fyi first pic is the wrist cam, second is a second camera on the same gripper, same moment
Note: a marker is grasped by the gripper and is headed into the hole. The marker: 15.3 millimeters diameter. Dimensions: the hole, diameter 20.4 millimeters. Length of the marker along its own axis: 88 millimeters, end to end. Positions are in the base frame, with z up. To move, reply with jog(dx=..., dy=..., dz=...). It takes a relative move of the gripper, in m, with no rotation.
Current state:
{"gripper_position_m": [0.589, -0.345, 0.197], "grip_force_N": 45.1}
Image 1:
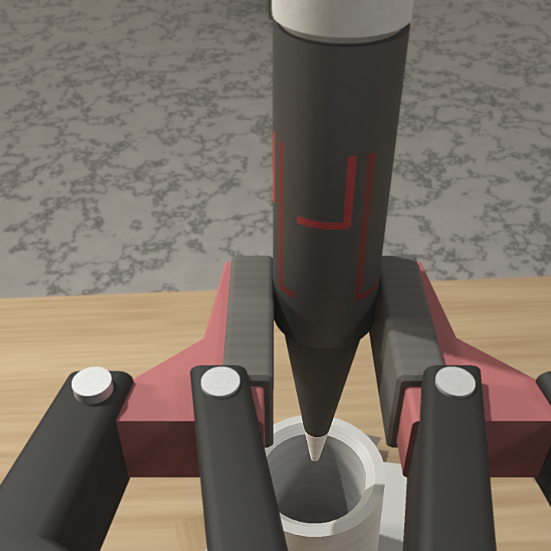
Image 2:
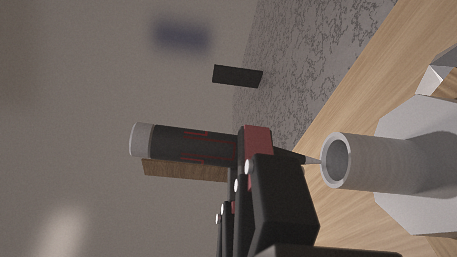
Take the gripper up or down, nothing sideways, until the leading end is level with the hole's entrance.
jog(dx=0.000, dy=0.000, dz=-0.007)
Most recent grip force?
45.1 N
